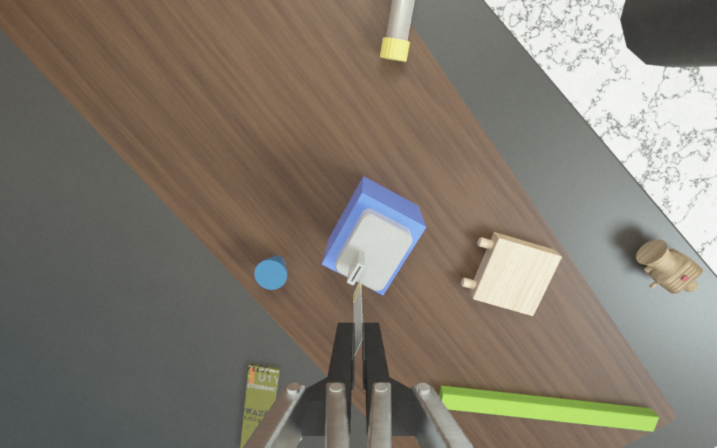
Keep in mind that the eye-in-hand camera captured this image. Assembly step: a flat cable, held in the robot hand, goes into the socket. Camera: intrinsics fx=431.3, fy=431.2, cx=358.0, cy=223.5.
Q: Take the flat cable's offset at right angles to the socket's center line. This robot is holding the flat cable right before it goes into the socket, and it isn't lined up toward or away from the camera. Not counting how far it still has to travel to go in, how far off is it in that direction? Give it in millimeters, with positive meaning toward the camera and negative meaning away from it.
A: -5.0 mm
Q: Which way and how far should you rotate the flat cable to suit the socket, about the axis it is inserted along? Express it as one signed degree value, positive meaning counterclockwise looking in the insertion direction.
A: -7°
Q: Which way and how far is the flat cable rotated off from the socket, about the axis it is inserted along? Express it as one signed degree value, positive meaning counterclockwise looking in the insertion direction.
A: +7°
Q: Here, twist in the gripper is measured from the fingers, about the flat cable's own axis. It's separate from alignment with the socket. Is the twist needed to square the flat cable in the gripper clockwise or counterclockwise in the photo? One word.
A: counterclockwise
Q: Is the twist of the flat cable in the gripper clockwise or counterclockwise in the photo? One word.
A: clockwise
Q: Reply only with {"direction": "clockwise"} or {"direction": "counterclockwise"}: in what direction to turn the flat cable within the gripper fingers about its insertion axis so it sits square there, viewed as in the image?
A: {"direction": "counterclockwise"}
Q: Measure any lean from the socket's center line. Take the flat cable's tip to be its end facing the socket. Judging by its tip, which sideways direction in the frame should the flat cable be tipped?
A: Right
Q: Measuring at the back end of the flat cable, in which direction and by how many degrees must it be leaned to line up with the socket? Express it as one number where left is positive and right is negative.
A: +2°
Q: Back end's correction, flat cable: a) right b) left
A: b
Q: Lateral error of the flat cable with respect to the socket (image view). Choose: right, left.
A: Right
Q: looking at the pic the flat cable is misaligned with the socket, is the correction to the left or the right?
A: to the left
